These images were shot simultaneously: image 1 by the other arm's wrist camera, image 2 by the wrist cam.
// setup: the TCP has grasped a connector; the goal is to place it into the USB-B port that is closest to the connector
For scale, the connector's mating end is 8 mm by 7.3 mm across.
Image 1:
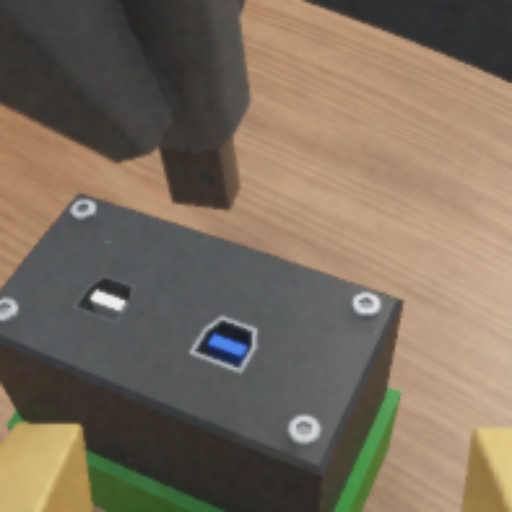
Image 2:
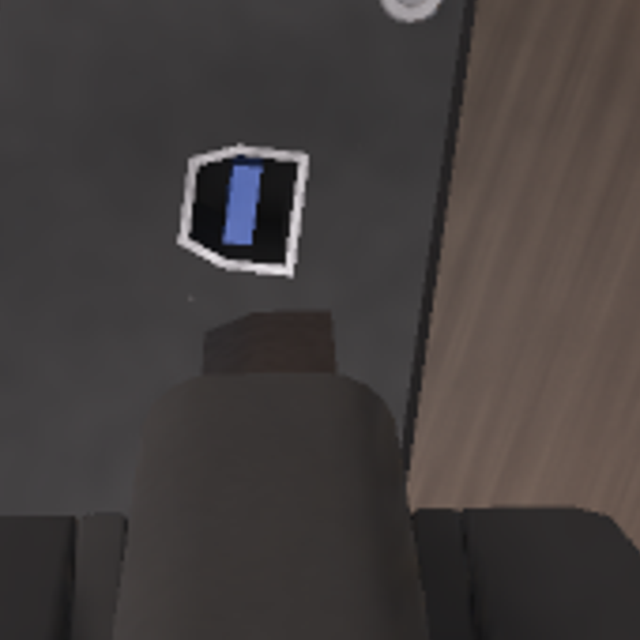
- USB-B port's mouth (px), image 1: (227, 342)
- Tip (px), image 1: (210, 189)
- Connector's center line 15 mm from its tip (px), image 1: (192, 99)
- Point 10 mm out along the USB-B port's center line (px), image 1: (222, 307)
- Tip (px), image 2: (268, 374)
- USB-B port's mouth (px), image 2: (242, 208)
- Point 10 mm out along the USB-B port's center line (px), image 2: (241, 245)
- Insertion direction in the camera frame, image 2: [0.00, -0.12, 0.99]
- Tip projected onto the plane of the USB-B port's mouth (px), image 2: (265, 194)
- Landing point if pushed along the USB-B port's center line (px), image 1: (229, 352)
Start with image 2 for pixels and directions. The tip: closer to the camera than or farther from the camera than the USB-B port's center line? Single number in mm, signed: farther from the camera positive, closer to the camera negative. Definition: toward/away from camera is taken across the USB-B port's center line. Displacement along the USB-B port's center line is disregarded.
-1.1
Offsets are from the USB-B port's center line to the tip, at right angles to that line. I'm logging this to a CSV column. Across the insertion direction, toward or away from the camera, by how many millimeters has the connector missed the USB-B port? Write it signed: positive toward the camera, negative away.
1.1
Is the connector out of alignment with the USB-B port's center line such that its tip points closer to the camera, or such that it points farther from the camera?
Closer
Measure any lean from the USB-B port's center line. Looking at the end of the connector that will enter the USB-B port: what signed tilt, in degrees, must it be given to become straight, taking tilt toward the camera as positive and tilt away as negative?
-4°
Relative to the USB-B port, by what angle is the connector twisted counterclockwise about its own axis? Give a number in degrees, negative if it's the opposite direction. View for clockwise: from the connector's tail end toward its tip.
8
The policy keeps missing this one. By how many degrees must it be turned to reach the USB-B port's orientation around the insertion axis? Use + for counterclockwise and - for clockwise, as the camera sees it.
-8°
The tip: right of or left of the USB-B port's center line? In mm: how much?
1.8 mm right
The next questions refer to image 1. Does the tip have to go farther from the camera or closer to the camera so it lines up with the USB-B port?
Farther
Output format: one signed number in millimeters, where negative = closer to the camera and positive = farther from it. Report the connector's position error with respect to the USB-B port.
-2.1
